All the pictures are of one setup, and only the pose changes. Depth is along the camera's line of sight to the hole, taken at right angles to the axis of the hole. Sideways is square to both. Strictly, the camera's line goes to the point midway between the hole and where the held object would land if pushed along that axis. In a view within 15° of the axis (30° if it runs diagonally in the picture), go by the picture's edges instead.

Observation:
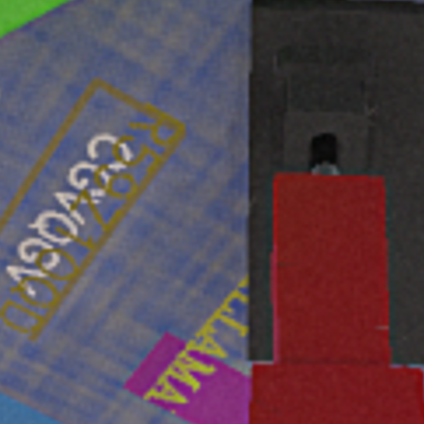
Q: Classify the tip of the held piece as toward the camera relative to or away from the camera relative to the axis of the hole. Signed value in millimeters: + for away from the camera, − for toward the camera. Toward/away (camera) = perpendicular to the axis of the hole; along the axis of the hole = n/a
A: 0
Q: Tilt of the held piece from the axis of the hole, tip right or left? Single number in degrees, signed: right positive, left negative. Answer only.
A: 0
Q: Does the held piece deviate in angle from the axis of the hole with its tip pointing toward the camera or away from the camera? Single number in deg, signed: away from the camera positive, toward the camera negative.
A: 0
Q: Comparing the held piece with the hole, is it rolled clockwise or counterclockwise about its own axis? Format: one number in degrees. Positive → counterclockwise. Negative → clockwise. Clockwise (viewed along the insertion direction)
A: 0
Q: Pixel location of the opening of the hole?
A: (324, 159)

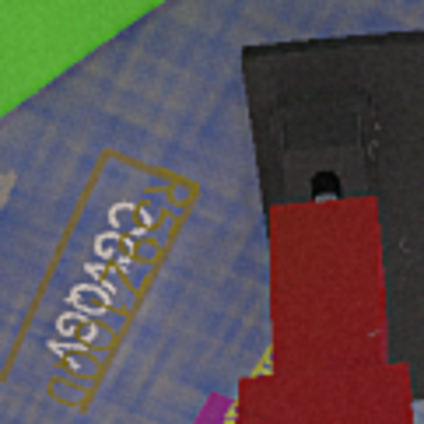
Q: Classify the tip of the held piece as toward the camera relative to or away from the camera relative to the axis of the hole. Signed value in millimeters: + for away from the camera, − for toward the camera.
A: 0
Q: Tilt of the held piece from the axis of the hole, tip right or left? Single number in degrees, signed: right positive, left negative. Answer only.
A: 0
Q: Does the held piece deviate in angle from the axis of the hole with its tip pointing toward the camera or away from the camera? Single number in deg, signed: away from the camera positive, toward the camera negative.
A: 0
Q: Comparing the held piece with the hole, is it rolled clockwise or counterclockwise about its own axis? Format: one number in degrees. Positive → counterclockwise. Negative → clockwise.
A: 0
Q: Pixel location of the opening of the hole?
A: (327, 195)

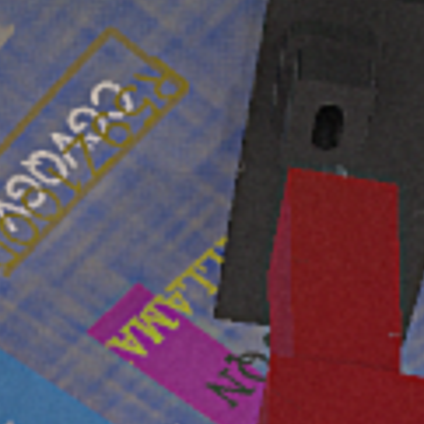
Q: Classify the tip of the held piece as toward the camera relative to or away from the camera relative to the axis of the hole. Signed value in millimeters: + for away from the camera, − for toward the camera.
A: 0
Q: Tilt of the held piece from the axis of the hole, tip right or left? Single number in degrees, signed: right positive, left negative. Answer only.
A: 0
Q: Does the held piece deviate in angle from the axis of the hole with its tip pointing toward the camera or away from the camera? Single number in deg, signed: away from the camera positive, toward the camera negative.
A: 0
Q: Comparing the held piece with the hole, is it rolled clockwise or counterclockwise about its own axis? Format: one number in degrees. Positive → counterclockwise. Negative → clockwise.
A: 0
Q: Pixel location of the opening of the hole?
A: (327, 128)

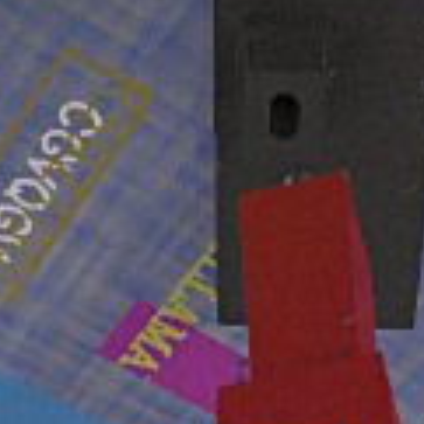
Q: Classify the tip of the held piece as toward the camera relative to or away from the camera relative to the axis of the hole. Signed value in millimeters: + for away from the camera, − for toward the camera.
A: +4
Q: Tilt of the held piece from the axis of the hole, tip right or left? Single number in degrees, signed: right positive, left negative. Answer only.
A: -2
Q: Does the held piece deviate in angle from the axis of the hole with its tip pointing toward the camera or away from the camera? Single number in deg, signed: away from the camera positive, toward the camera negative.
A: +1
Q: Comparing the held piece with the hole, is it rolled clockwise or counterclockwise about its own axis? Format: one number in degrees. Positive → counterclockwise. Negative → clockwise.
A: +16
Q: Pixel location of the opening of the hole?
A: (284, 118)

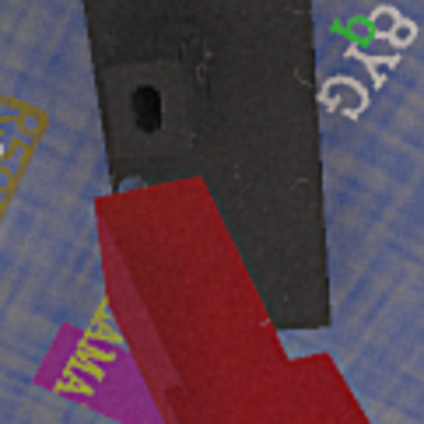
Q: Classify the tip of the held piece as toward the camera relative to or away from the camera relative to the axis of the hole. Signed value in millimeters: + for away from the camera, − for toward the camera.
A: +3
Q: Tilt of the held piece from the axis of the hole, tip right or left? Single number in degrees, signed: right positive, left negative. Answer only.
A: -21
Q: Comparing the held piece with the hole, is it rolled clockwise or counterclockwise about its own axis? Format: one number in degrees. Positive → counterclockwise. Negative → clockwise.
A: -3
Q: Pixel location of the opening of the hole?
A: (147, 110)

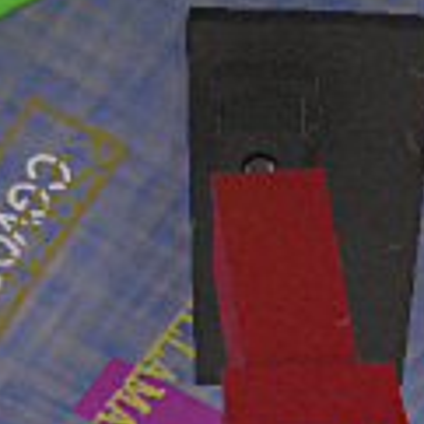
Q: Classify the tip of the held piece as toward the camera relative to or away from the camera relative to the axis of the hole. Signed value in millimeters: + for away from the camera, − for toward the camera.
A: 0
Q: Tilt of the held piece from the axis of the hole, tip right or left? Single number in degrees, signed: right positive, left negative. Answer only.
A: -7
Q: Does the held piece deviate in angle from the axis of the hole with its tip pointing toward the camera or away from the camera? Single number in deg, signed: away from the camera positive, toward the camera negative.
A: 0
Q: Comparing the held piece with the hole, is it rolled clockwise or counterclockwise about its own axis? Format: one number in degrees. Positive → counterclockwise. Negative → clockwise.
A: 0
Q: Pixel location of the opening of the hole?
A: (259, 180)

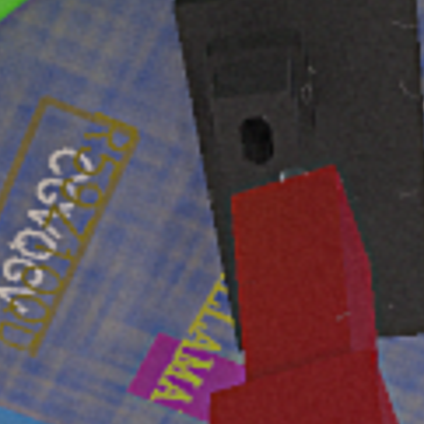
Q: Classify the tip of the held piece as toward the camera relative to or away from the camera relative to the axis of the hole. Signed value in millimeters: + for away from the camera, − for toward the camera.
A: +1
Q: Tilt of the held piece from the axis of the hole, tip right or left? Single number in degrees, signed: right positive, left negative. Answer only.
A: -3
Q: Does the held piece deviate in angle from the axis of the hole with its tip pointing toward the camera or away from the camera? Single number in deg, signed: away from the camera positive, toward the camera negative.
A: 0
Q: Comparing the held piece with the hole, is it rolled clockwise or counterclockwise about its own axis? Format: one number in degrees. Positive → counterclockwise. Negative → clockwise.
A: +11
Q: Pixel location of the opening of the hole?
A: (256, 141)
